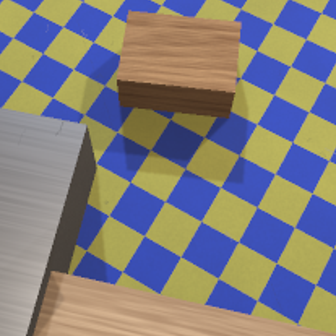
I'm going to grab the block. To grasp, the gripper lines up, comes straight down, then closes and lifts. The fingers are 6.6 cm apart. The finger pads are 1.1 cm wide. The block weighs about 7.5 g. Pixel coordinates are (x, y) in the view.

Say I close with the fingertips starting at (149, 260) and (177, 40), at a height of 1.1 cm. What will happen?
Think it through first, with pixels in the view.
Way in: a finger hits the block at (197, 33).
Answer: A finger hits the block on the way in.
